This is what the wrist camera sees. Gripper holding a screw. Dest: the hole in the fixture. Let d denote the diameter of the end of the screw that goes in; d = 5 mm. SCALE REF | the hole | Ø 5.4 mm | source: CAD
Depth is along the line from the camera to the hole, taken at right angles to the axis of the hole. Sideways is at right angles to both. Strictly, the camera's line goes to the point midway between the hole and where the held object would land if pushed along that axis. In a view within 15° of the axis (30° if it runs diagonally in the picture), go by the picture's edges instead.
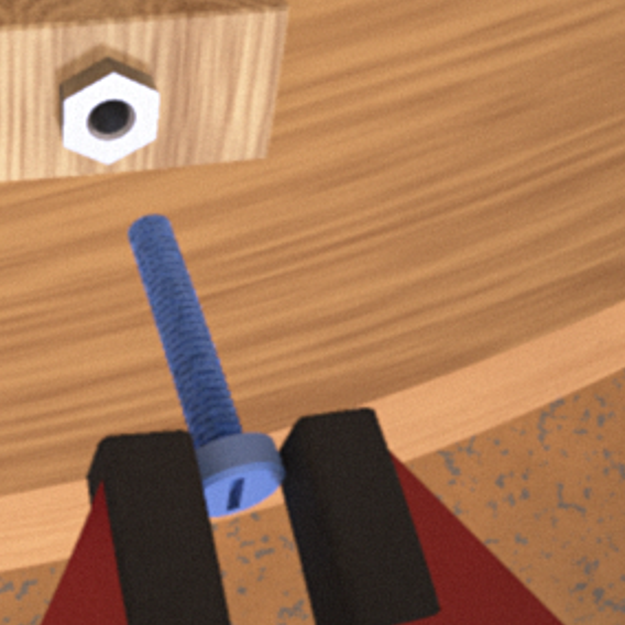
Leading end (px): x=148, y=228
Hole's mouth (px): x=111, y=120
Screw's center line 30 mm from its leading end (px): x=225, y=461
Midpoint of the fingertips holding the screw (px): x=233, y=443
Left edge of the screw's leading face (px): x=127, y=235
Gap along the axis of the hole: 22.6 mm
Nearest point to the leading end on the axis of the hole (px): x=147, y=235
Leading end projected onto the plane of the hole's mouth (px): x=111, y=113

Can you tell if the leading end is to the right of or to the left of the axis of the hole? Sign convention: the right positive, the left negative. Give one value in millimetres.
0.3

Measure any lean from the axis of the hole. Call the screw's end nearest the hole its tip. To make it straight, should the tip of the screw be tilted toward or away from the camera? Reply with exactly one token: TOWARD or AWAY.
AWAY

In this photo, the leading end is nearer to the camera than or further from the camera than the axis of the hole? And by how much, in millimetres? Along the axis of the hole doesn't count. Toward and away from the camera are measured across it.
Nearer, 1.0 mm

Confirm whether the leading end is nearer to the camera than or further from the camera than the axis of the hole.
Nearer
